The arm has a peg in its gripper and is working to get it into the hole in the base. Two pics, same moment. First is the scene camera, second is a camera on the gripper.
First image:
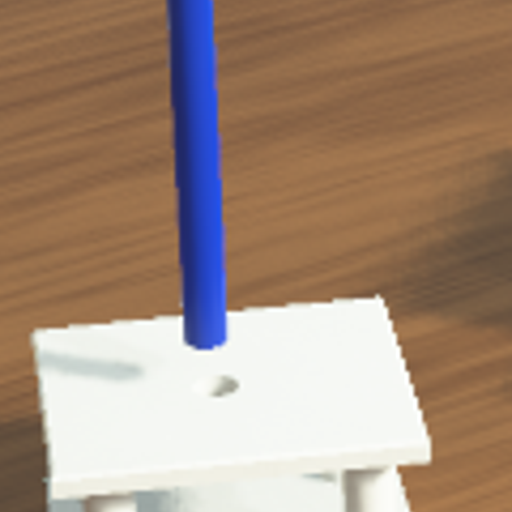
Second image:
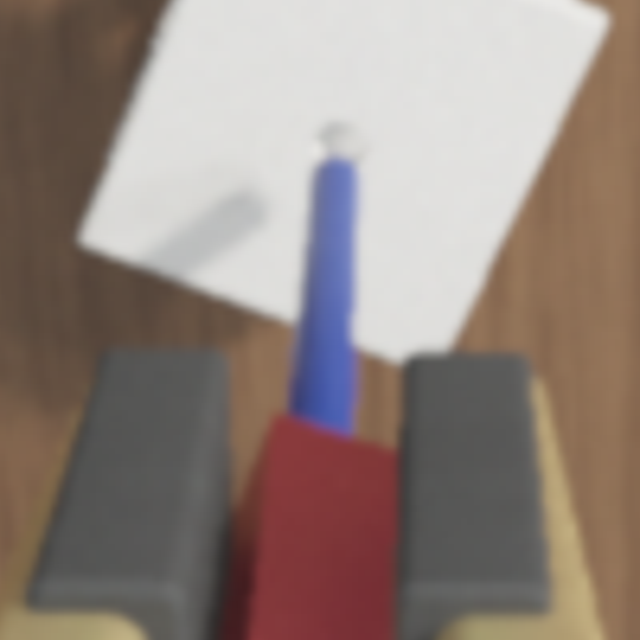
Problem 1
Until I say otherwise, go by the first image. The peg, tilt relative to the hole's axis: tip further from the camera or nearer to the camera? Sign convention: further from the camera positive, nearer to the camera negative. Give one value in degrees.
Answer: 1
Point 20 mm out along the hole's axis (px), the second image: [328, 258]
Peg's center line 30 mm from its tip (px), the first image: [191, 51]
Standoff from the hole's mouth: 5.1 mm
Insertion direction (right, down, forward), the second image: [-0.01, -0.31, 0.95]
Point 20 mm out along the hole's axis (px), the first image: [203, 198]

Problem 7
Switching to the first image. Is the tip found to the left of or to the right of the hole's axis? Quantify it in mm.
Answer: Left, 0.7 mm

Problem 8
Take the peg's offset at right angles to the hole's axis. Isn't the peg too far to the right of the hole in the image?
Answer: No
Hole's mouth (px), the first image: [216, 386]
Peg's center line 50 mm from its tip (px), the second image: [310, 552]
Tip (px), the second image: [335, 179]
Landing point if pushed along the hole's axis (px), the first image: [209, 387]
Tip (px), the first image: [206, 339]
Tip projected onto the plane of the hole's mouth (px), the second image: [337, 152]
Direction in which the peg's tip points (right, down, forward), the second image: [-0.03, -0.31, 0.95]
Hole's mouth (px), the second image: [340, 145]

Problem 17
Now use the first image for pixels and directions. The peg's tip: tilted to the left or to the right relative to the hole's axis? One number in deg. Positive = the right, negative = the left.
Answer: -1

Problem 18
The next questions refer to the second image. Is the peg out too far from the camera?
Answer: Yes

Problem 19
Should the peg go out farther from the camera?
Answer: No
